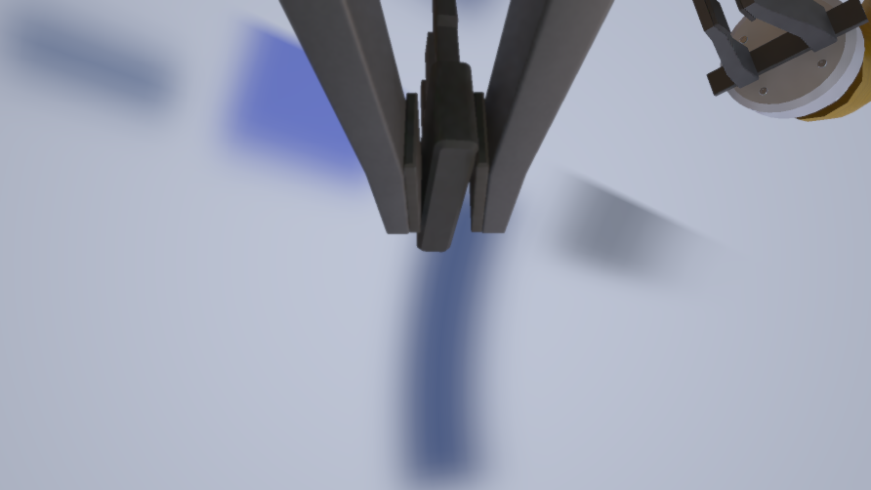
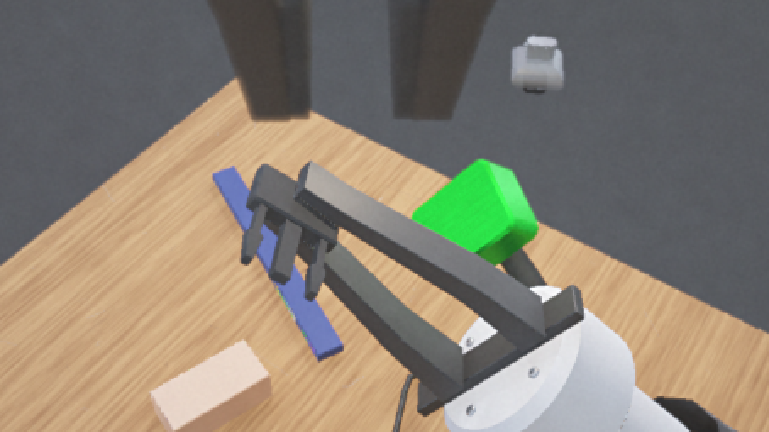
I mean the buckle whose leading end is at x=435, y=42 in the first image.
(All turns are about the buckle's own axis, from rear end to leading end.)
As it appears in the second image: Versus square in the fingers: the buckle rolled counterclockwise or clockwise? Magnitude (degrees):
Counterclockwise, 8 degrees
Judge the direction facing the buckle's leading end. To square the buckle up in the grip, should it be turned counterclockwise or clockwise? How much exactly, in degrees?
Clockwise, 8 degrees
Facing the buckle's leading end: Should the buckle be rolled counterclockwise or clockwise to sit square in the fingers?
Clockwise
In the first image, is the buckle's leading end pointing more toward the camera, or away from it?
Away
